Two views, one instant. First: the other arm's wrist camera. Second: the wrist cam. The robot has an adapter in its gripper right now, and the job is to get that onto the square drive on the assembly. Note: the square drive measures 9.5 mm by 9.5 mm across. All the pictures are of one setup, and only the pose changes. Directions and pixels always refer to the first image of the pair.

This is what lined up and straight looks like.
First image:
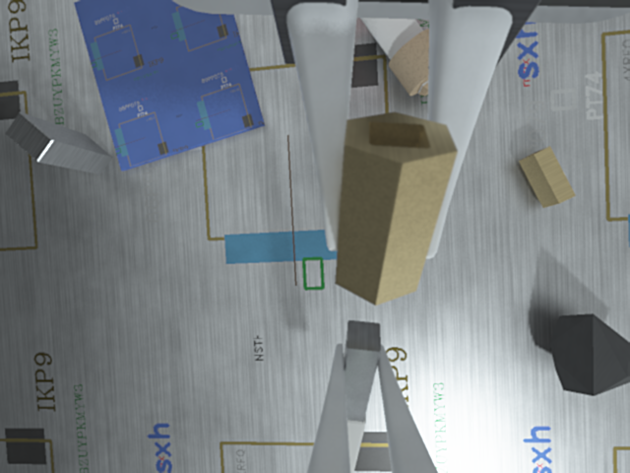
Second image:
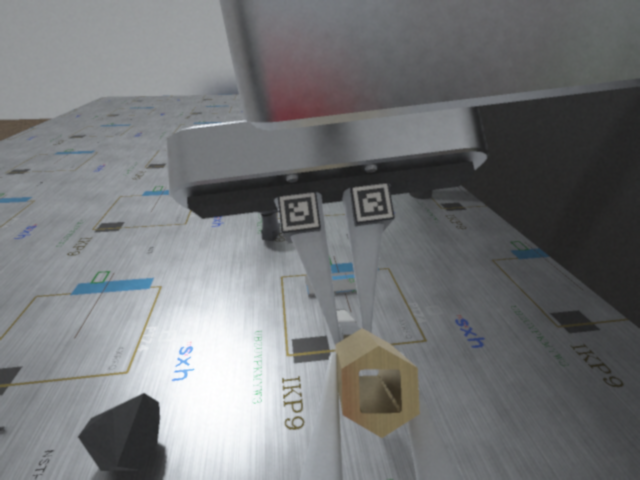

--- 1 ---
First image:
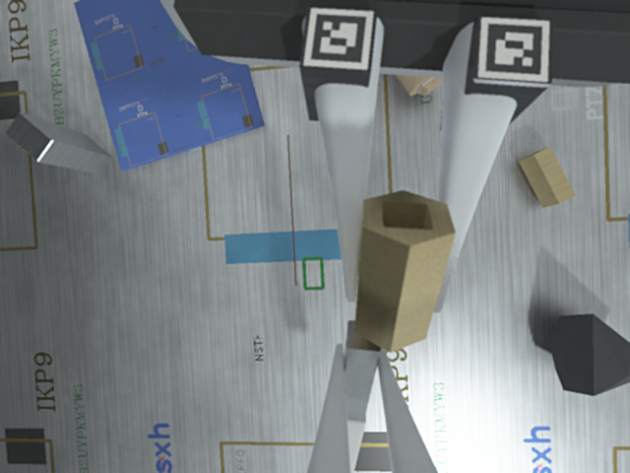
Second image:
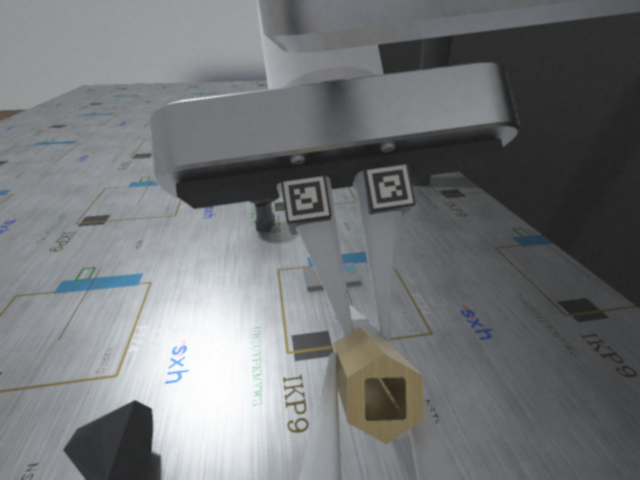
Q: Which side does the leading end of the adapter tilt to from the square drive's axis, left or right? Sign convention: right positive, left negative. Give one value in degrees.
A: 2
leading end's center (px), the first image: x=388, y=319

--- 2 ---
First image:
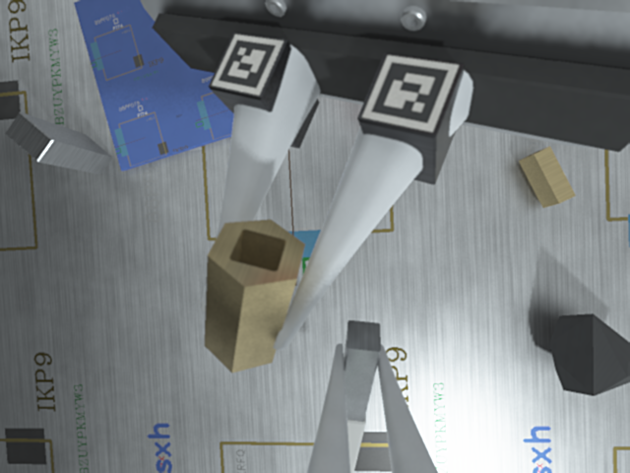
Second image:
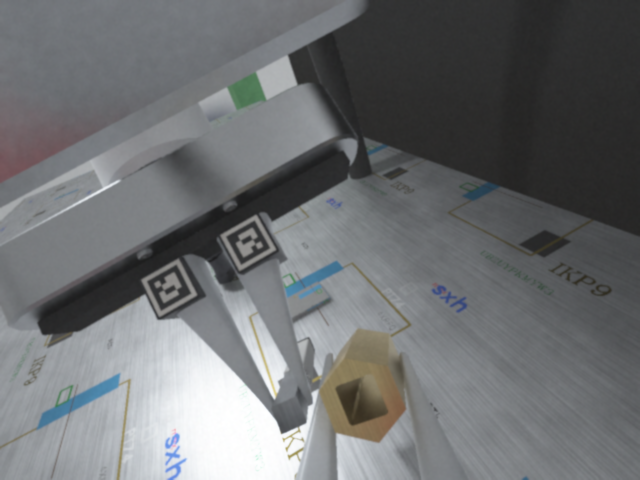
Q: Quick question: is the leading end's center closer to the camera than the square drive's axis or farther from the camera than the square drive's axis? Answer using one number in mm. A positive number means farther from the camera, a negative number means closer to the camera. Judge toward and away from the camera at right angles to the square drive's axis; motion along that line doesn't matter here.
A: -1.9
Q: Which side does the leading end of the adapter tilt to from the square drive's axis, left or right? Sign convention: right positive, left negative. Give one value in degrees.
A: -13
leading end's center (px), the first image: x=244, y=337

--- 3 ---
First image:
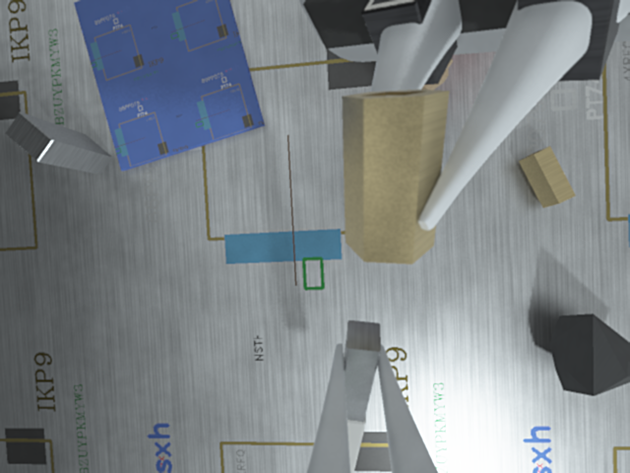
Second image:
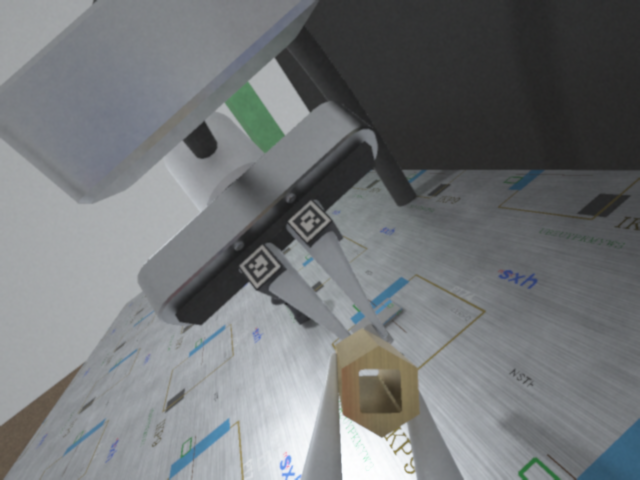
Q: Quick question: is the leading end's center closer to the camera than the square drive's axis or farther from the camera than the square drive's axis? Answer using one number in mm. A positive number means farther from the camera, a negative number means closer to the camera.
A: 6.2
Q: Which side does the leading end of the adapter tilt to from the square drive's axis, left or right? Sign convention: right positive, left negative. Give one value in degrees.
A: 8
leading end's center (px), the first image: x=388, y=245
